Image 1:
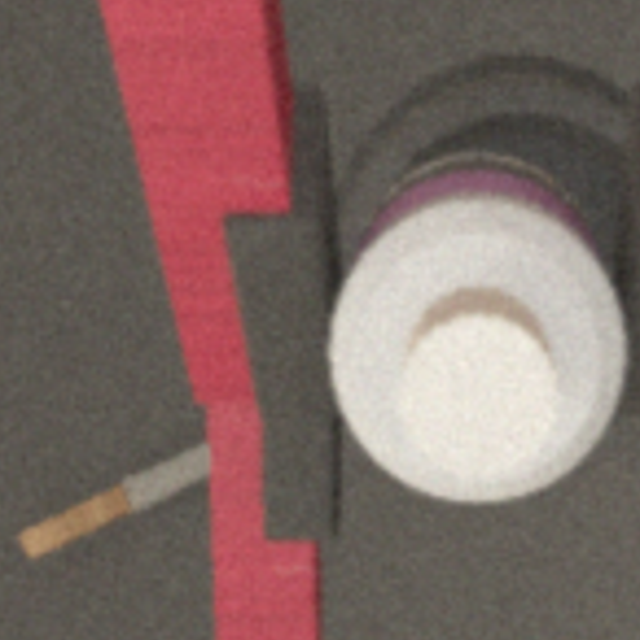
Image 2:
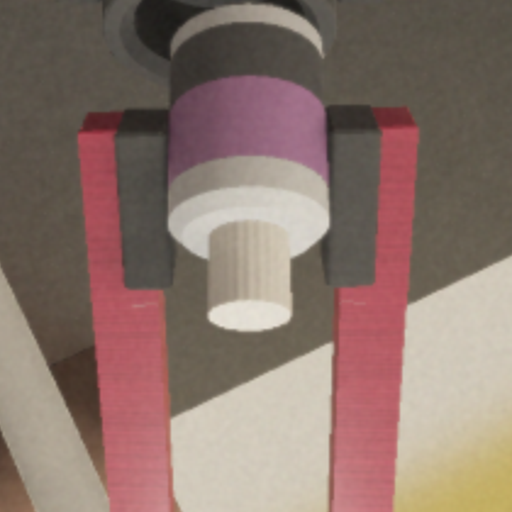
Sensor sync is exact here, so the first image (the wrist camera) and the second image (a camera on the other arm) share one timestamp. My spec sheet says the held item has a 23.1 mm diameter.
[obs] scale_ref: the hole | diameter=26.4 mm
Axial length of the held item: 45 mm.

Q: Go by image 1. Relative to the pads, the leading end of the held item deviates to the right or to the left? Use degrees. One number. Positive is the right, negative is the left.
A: 0.0
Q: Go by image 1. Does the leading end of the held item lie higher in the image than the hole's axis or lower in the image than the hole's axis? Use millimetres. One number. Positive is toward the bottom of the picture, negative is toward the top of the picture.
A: -1
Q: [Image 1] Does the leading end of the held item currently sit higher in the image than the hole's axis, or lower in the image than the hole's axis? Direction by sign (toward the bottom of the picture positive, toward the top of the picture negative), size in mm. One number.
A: -1
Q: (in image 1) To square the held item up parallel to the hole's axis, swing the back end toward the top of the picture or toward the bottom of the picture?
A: Up
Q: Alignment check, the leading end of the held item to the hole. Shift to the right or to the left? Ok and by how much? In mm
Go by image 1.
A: Right, 4 mm
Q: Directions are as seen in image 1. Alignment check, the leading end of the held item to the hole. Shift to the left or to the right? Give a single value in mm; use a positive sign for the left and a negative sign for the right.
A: -4
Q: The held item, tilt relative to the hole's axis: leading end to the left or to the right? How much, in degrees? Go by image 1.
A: Right, 0.2°
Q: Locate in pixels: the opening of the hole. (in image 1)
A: [521, 290]
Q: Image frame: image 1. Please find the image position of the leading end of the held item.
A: [478, 285]
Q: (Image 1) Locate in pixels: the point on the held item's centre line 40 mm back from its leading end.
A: [478, 382]
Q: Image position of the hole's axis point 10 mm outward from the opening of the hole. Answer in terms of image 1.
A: [524, 305]
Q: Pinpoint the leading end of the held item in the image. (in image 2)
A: [246, 41]
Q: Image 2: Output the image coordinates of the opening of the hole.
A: [219, 35]
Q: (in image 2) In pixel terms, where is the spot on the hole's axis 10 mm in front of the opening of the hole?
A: [219, 94]
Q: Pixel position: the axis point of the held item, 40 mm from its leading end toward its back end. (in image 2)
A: [249, 281]
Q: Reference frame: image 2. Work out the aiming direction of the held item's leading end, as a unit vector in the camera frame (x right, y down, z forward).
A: [0.00, -0.94, 0.34]
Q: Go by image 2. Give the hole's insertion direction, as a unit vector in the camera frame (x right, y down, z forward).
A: [0.00, -0.96, 0.29]
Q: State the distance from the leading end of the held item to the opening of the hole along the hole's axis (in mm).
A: 1 mm
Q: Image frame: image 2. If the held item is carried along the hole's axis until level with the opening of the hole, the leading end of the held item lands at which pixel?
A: [246, 37]
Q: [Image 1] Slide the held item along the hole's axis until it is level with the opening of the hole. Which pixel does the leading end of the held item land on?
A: [478, 284]
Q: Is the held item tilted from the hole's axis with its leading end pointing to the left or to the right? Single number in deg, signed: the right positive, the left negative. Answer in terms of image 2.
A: -0.2
